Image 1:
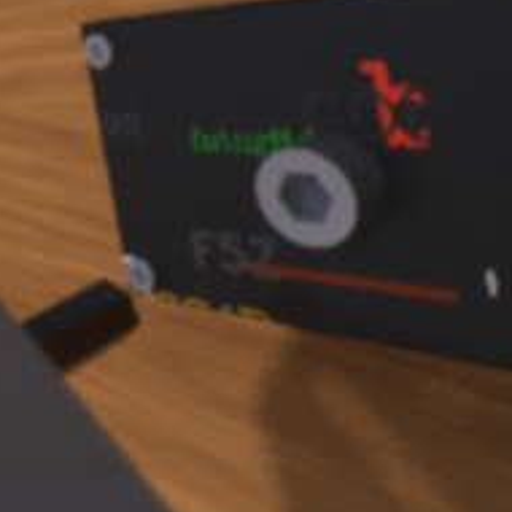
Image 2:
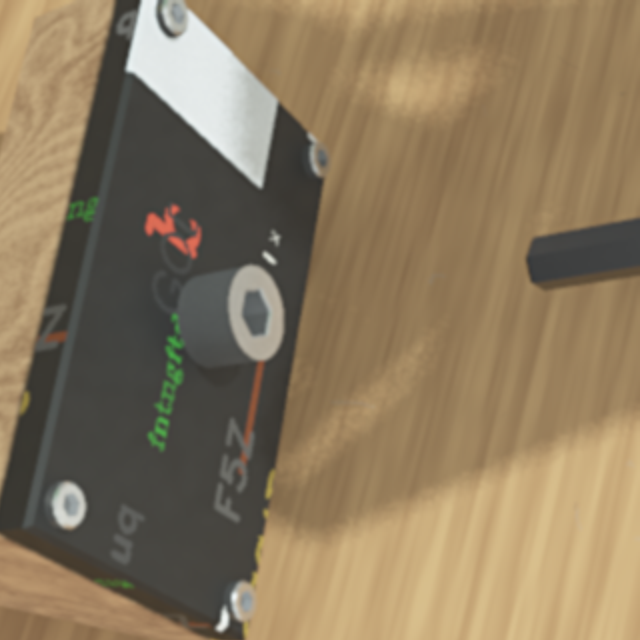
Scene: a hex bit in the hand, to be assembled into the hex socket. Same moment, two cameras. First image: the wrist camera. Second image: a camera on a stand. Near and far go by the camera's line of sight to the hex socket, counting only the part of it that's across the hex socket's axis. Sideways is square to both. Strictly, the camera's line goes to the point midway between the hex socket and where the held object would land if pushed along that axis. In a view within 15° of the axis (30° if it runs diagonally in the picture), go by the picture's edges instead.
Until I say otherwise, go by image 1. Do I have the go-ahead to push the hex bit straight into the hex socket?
Not yet. Twist the hex bit 18° counterclockwise, as seen from its rear end. Then guide it straight in.

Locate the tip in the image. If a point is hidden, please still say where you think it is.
(117, 307)

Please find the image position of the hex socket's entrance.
(303, 197)

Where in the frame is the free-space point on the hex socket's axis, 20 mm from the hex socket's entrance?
(230, 240)

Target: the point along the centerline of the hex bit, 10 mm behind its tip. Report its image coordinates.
(60, 339)

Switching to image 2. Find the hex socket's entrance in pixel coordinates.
(256, 312)

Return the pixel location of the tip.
(535, 264)

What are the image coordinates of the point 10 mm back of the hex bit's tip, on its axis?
(612, 251)

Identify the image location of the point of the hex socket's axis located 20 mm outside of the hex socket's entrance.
(371, 293)

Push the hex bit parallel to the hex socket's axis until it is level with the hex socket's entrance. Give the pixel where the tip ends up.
(257, 313)

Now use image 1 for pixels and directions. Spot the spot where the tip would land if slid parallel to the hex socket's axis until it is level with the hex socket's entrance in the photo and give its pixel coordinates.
(304, 199)
